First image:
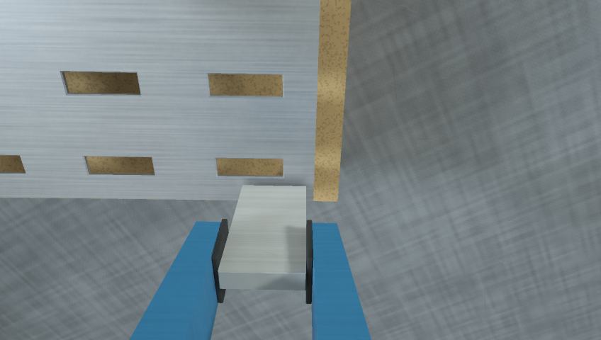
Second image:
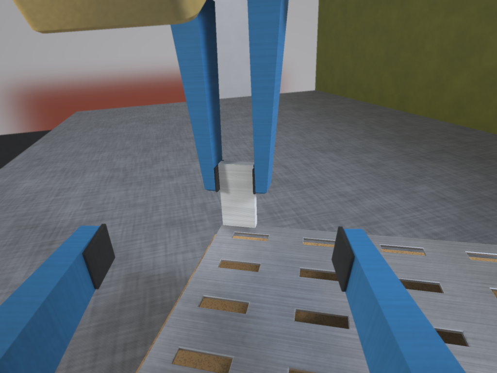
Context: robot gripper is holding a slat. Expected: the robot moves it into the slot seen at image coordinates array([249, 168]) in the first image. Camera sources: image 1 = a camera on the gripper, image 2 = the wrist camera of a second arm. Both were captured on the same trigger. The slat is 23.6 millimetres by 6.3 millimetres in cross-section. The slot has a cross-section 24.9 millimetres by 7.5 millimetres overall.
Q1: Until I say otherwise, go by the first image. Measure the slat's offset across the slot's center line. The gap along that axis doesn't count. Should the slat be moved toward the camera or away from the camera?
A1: toward the camera
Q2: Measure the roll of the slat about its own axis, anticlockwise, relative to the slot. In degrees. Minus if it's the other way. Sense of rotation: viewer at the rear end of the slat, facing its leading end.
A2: 0
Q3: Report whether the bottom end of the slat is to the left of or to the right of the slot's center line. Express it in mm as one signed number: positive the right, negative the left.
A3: 10.7
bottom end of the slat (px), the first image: (274, 192)
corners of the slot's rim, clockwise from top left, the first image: (215, 158), (283, 159), (283, 177), (217, 176)
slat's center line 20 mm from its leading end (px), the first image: (270, 223)
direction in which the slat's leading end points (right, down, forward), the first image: [0.01, -0.46, 0.89]
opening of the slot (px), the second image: (250, 236)
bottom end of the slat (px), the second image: (240, 224)
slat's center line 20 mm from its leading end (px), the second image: (238, 199)
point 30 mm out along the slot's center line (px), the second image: (248, 197)
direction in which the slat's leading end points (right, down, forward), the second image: [0.04, 0.91, 0.42]
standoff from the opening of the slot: 3.5 mm
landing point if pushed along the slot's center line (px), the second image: (240, 228)
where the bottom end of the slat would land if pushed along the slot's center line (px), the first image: (275, 188)
